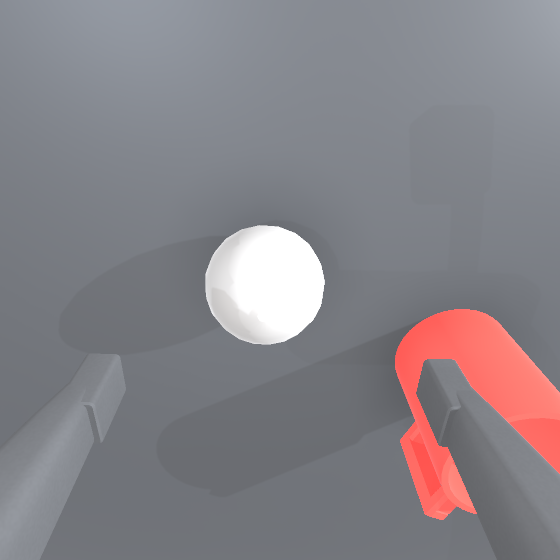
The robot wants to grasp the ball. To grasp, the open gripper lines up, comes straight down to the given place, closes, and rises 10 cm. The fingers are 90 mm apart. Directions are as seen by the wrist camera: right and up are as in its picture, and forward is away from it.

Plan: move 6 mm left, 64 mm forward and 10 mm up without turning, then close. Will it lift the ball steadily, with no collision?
No.

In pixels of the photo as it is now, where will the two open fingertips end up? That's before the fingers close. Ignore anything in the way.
(163, 319) and (358, 322)
